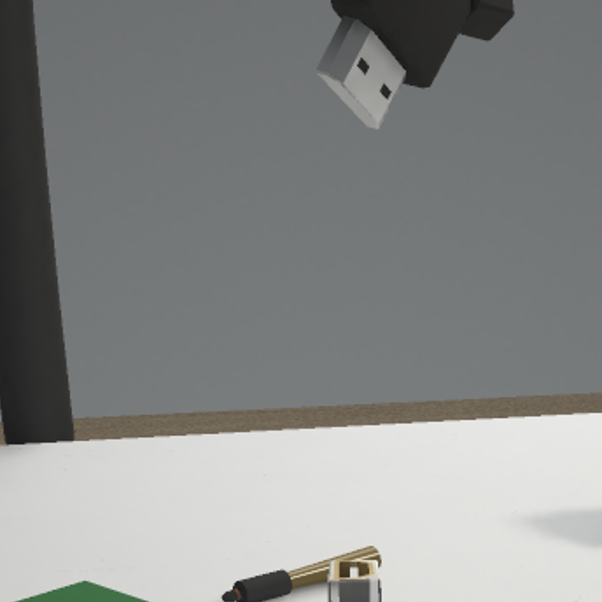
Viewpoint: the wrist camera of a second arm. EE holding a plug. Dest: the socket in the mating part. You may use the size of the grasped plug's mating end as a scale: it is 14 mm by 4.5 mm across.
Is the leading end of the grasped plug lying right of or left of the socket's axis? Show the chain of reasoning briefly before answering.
Tip at (351, 102), socket at (353, 569)
Gap along the axis ≈ 73.7 mm
Pushed straight in, it lands at (365, 569)
Its miss has a component of 11.7 px right
Scale that way ≈ 5.72 px/mm
Offset = 11.7 / 5.72 = 2.0 mm
Answer: Right
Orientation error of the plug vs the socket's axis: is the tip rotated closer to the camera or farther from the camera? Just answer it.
Closer
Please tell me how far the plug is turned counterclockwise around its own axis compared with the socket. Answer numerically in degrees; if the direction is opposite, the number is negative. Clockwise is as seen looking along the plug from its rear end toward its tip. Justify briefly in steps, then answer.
Across its tip, its midline runs from (324, 74) to (376, 129)
Matched to the socket, that would run from (351, 86) to (350, 117)
So it's rolled about 42° clockwise
Answer: -42
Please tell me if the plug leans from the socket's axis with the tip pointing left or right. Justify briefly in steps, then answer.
Tip at (351, 102)
10 mm back along its center line: (383, 41)
If it were straight, that would be at (349, 30)
The difference has a component of 34.1 px right
At about 6.53 px/mm, that's 34.1 / 6.53 = 5.2 mm
Its rear end leans asin(5.2 / 10) = 31° that way, so its tip points left
Answer: Left
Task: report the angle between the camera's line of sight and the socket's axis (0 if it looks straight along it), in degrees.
79
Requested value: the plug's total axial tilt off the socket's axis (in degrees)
32
